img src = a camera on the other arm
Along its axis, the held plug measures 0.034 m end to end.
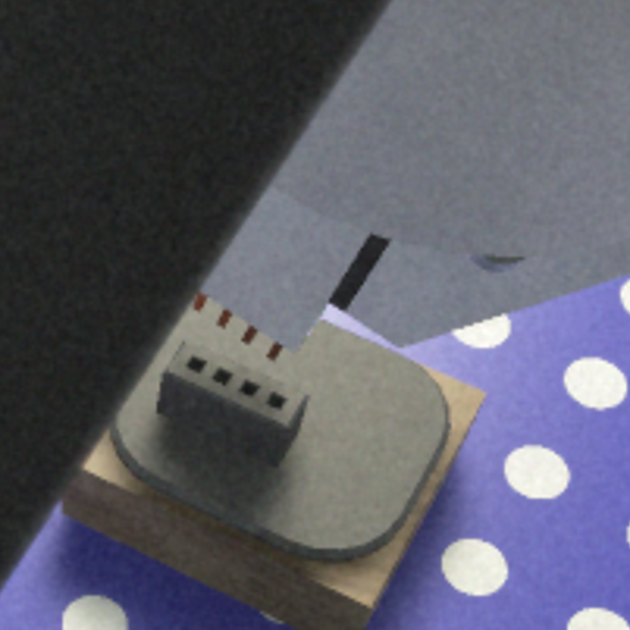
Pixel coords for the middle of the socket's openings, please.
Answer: x=235, y=382
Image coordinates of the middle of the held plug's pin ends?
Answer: x=234, y=331
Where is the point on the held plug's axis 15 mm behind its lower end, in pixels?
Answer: x=270, y=264
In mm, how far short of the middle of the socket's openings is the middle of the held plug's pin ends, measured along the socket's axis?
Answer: 3.6 mm
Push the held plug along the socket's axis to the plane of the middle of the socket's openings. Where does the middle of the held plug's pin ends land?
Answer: x=230, y=349
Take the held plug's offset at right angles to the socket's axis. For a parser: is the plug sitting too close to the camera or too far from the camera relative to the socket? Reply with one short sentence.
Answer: It is too far from the camera.
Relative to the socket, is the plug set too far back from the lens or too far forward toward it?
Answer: Too far back from the lens, 4.5 mm.
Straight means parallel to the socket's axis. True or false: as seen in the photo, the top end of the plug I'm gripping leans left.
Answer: False
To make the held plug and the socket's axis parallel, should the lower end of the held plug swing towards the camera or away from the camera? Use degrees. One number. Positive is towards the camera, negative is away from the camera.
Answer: 6
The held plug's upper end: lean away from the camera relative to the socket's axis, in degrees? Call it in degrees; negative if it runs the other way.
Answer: -6
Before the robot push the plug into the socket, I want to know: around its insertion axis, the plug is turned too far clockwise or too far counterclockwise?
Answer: Too far clockwise
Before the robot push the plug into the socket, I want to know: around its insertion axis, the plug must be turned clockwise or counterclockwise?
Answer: Counterclockwise
